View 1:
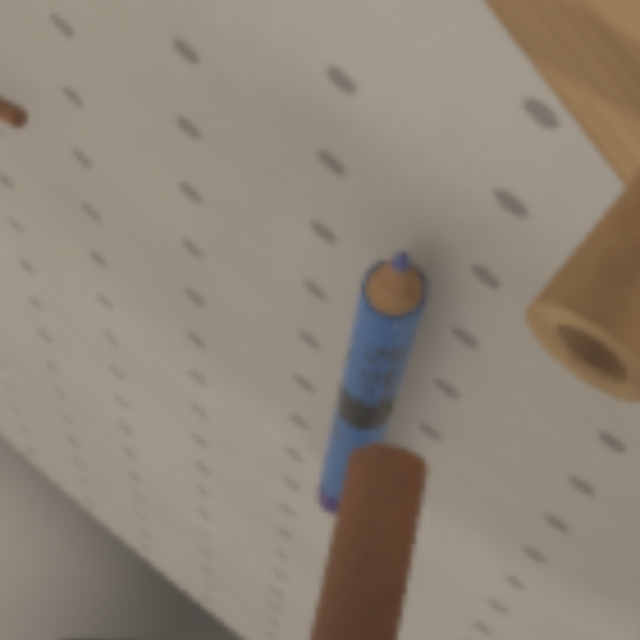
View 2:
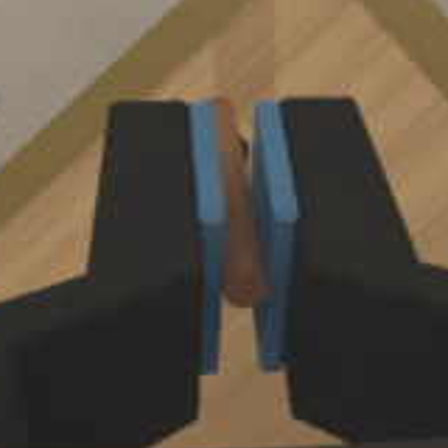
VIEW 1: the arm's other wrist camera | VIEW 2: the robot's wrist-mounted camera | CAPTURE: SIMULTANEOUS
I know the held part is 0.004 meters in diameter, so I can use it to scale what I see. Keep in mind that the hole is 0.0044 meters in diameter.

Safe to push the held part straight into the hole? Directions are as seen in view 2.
Not yet. Swing the held part's rear end 11° left and 30° up in the image, pivoting on its tip. Move the held part 4.5 mm down in the image. Then guide it straight in.
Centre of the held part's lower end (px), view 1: [387, 464]
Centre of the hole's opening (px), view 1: [589, 353]
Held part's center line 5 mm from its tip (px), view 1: [371, 547]
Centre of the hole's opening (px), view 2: [231, 151]
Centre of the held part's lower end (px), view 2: [217, 112]
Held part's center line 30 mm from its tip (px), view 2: [242, 269]
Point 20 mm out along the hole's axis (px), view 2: [209, 152]
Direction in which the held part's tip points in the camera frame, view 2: [-0.02, -0.50, 0.87]
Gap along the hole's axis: 10.8 mm
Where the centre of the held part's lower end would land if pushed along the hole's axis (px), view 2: [228, 114]
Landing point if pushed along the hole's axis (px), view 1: [518, 312]
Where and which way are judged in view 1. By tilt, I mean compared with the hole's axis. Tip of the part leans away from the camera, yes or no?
Yes
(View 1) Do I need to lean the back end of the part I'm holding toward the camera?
No.
